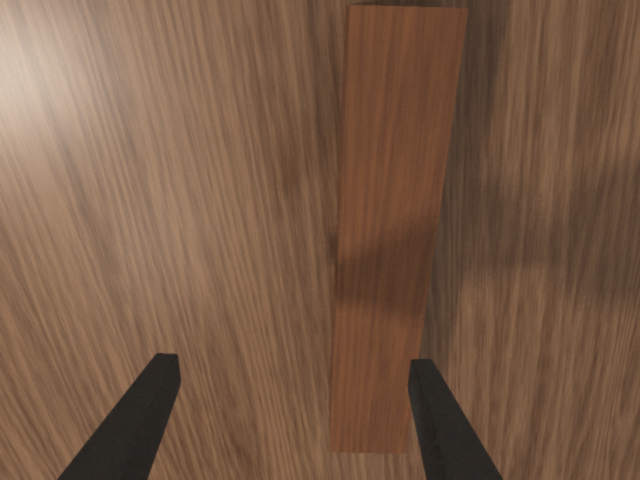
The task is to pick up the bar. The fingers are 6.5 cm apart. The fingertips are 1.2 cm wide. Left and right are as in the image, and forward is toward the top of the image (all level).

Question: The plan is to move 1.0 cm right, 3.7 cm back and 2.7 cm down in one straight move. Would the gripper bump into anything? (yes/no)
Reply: no

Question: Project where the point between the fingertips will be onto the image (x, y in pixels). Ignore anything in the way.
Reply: (327, 399)

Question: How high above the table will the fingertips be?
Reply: 4.1 cm
